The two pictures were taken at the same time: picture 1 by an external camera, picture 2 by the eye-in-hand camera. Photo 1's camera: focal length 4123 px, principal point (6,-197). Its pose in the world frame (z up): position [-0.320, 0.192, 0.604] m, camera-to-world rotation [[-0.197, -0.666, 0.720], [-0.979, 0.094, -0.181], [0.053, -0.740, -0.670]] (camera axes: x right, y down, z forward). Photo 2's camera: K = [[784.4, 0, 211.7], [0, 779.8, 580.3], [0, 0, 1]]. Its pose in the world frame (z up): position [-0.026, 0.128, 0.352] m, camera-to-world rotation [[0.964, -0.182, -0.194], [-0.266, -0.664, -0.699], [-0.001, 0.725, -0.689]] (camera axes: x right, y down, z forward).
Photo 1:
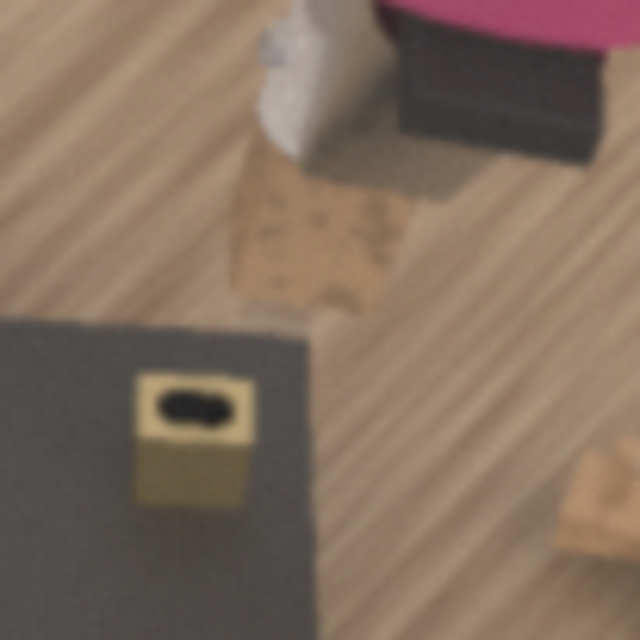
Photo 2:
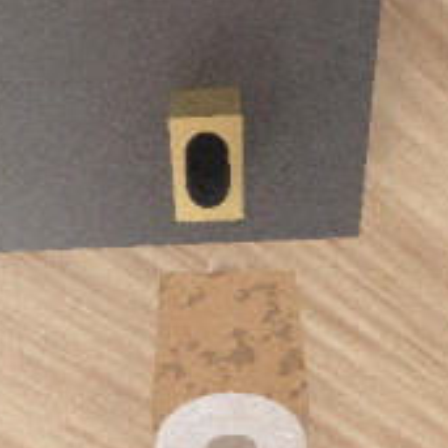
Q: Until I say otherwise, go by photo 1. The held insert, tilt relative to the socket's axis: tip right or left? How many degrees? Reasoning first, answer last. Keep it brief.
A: Tip at (277,319)
20 mm back along its center line: (321,201)
If it were straight, that would be at (295,198)
The difference has a component of 25.9 px right
At about 9.34 px/mm, that's 25.9 / 9.34 = 2.8 mm
Its tail end leans asin(2.8 / 20) = 8° that way, so its tip points left
So: 8 degrees left
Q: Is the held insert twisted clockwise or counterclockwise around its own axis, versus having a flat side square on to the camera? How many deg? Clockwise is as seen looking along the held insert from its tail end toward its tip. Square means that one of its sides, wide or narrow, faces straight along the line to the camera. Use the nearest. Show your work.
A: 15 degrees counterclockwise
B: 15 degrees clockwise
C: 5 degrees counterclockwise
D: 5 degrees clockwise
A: Across its tip, its midline runs from (243,313) to (311,324)
Square to the camera, that would run from (244,306) to (310,331)
So it's rolled about 15° counterclockwise
So: A
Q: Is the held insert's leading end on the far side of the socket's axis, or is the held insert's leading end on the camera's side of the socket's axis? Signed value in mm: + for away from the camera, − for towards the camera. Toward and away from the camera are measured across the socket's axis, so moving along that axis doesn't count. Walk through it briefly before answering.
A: Photo 1: tip at (277,319), socket at (195,408)
Photo 2: tip at (227,277), socket at (207,171)
Let g be the gap along the axis, d the offset away from photo 1's camera, and s the offset to the right in photo 1
s ≈ 7.6 mm
In photo 1 it looks 11.0 mm out along the axis: 0.64 g + 0.77 d - 0.01 s = 11.0
In photo 2 it looks 2.7 mm across the axis (right is positive): 1.0 d - 0.06 s = 2.7
Solving: g = 13.5 mm, d = 3.2 mm
So: 3.2
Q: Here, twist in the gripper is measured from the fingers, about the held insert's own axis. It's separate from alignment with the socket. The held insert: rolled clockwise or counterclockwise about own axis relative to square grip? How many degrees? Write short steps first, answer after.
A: Across its tip, its midline runs from (243,313) to (311,324)
Square in the fingers, that would run from (243,313) to (311,325)
So it's rolled about 2° counterclockwise
So: 2 degrees counterclockwise
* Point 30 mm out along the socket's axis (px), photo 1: (219,231)
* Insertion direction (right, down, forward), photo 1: [-0.05, 0.74, 0.67]
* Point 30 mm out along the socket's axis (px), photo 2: (205,276)
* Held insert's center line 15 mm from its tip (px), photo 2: (228,354)
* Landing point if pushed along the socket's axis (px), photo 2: (226,231)
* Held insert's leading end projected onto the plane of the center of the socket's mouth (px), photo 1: (265,397)
